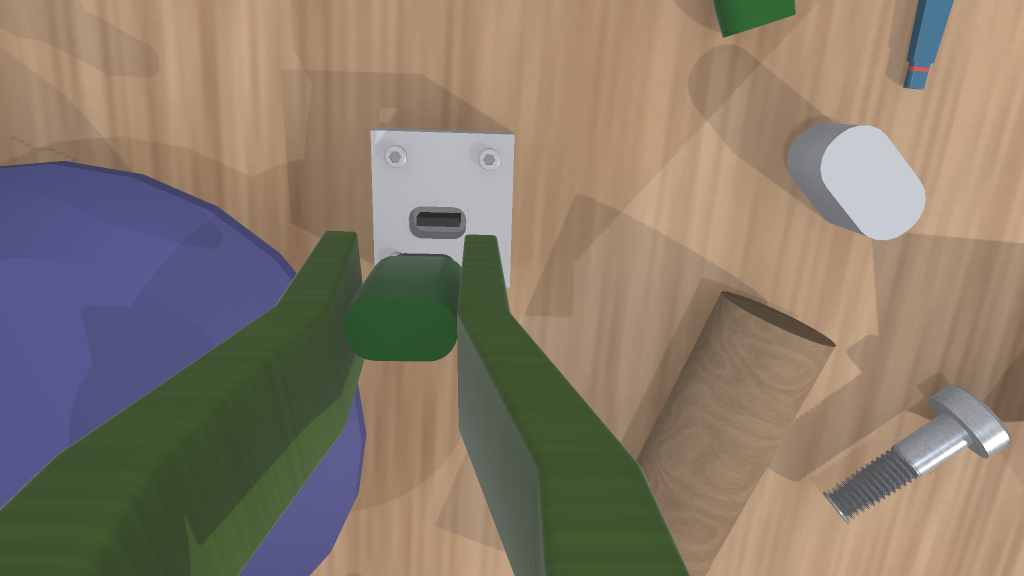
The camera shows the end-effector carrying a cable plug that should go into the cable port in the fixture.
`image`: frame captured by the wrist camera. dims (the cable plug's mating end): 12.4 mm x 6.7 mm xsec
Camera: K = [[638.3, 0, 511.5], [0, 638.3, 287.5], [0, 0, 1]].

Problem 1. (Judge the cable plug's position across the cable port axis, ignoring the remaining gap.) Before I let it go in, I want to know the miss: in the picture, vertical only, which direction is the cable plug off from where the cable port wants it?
Down
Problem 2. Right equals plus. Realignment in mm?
0.6 mm
